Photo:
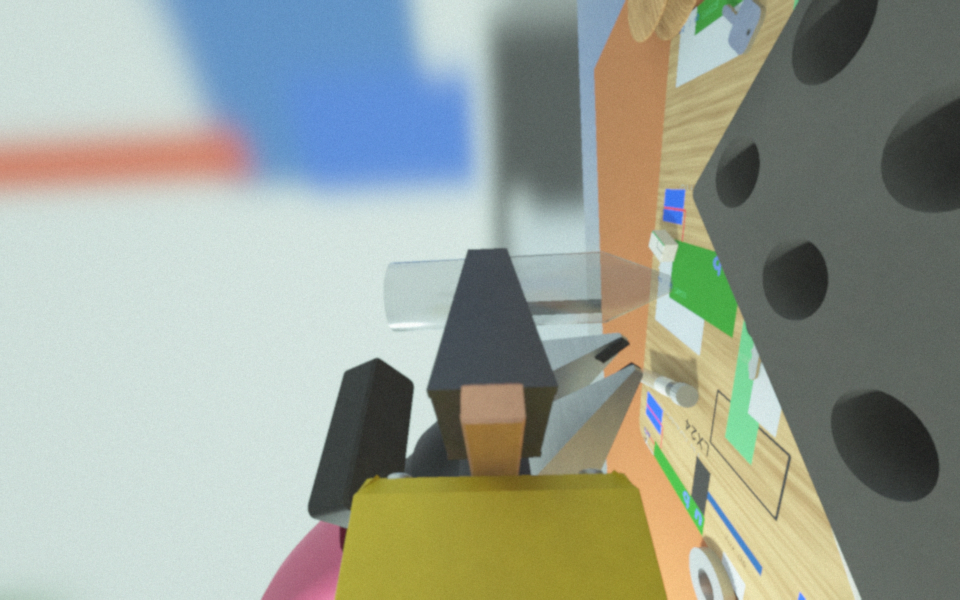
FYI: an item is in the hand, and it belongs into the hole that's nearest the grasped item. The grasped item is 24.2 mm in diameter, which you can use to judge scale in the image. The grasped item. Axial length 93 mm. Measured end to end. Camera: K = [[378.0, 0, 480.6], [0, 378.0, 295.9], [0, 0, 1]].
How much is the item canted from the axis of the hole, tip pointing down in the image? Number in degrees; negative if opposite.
0
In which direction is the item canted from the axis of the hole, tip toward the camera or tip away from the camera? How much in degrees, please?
Toward, 1 degree
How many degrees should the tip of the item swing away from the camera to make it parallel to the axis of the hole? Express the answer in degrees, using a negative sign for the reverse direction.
1
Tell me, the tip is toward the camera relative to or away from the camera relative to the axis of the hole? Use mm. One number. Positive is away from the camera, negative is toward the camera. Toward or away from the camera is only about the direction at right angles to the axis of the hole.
5.3
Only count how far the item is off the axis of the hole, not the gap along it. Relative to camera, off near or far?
Far
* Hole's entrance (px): (791, 279)
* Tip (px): (668, 283)
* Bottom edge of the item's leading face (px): (669, 292)
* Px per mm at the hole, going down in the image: 3.2
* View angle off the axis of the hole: 53 degrees
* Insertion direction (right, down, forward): [1.00, -0.04, -0.04]
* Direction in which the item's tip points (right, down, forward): [1.00, -0.05, -0.06]
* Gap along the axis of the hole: 36.0 mm
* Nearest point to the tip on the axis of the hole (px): (676, 283)
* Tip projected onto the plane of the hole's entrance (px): (779, 279)
